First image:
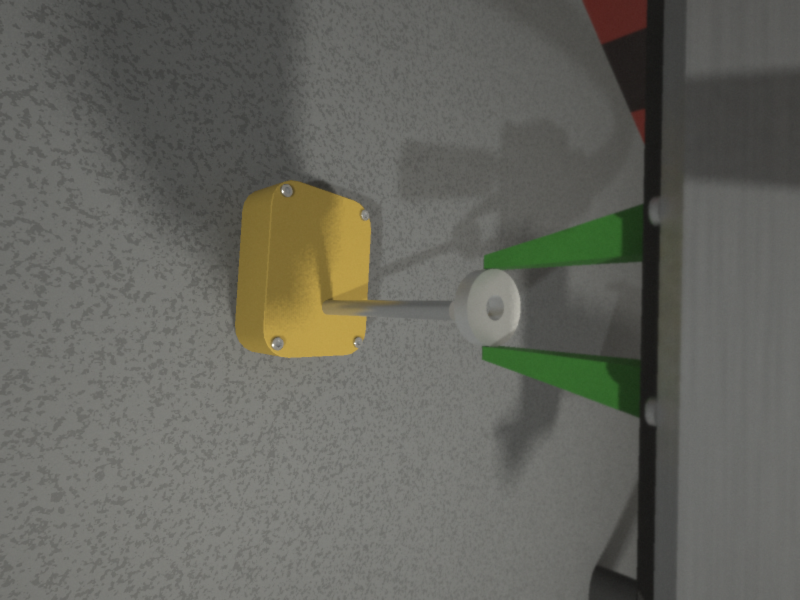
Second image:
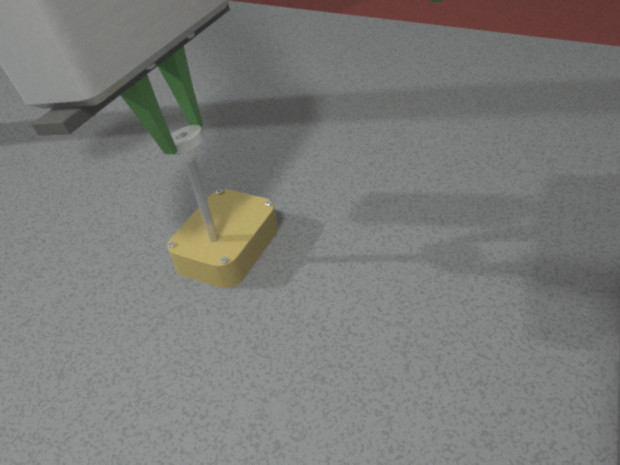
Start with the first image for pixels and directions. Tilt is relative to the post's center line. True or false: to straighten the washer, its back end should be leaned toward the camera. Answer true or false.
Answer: false
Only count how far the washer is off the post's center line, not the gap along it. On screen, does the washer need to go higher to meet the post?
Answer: No
